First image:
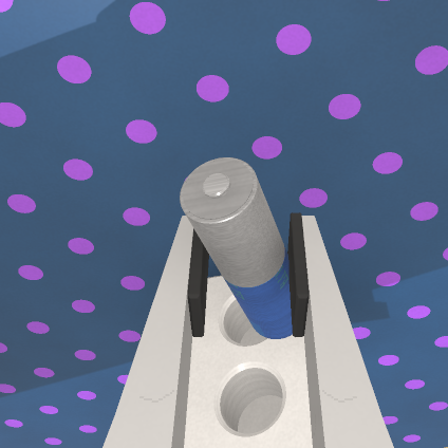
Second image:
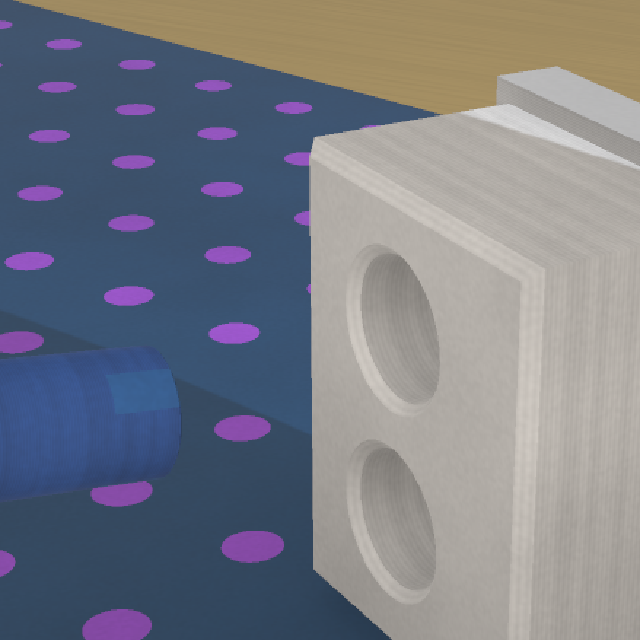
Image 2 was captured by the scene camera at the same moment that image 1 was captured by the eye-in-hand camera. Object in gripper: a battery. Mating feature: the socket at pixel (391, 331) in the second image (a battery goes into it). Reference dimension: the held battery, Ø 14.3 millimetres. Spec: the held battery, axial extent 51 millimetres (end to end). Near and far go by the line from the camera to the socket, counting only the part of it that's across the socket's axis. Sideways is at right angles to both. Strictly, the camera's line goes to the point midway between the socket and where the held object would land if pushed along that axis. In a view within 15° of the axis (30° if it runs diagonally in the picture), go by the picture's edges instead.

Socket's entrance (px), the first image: [249, 397]
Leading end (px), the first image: [278, 310]
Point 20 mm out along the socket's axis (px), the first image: [226, 357]
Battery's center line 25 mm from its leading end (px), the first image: [252, 258]
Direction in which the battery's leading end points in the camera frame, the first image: [0.25, 0.66, 0.71]
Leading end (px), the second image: [154, 411]
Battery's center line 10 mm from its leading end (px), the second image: [62, 422]
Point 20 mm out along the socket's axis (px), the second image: [218, 374]
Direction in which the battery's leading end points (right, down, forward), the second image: [0.76, -0.07, 0.64]
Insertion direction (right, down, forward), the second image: [0.76, -0.20, 0.61]
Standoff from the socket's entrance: 21 mm
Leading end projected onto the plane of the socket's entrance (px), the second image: [329, 366]
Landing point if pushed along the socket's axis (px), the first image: [297, 354]

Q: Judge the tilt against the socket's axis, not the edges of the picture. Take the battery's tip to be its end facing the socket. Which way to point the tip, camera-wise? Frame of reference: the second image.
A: Toward the camera.

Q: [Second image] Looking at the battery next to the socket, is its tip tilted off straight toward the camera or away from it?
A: Its tip is tilted off away from the camera.

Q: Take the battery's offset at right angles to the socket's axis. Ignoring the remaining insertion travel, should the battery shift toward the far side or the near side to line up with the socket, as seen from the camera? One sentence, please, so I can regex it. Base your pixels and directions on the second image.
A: It should shift toward the near side.

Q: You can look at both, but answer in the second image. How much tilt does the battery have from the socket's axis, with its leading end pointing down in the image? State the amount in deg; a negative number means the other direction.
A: 7.3

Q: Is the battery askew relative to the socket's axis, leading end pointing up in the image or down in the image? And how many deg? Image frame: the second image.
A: 7.3° down

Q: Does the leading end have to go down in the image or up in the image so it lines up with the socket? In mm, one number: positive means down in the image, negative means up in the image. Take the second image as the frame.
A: -2

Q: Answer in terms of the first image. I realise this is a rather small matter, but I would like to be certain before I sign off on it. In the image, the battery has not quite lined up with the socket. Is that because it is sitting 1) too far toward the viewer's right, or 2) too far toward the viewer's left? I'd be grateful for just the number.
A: 1

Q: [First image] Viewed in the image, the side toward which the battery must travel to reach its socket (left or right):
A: Left

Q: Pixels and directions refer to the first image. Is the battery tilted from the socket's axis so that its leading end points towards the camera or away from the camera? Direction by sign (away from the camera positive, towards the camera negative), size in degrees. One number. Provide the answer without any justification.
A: 7.5

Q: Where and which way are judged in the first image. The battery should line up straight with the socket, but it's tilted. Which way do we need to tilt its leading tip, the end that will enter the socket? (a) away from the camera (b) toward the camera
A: b
